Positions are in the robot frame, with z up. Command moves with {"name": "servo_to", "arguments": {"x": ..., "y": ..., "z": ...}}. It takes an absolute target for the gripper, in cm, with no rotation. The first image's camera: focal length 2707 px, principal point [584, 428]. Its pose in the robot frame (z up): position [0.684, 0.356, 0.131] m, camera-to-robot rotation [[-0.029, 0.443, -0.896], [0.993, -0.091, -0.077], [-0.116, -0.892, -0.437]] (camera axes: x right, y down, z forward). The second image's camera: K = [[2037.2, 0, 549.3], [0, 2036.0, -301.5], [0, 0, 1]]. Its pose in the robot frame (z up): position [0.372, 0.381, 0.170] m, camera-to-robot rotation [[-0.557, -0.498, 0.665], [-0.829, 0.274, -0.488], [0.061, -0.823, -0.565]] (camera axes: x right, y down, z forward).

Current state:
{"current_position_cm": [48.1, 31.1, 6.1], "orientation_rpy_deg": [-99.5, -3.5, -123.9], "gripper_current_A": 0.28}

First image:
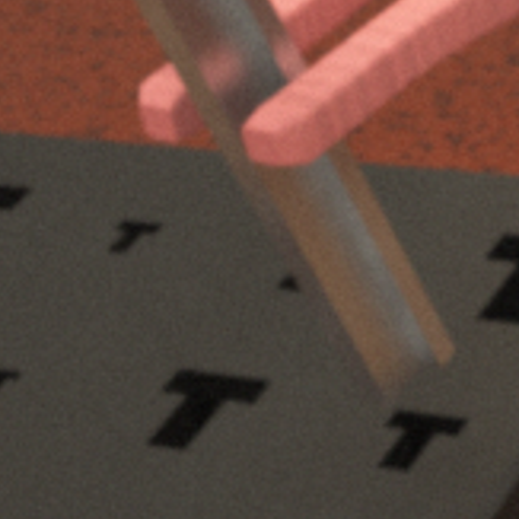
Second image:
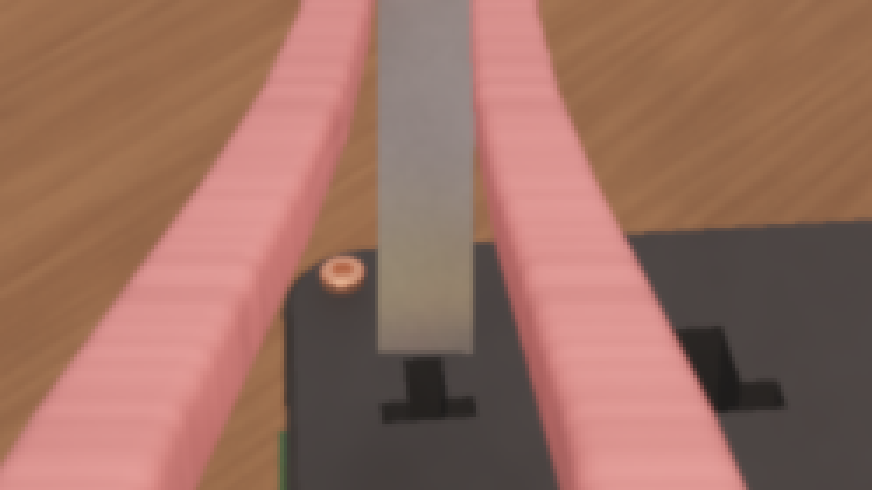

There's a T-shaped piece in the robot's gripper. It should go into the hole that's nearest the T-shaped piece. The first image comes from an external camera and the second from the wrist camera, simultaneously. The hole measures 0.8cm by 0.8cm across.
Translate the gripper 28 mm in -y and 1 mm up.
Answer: {"name": "servo_to", "arguments": {"x": 48.1, "y": 28.3, "z": 6.2}}
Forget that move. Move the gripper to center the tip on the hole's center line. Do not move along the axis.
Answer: {"name": "servo_to", "arguments": {"x": 48.2, "y": 31.0, "z": 6.1}}
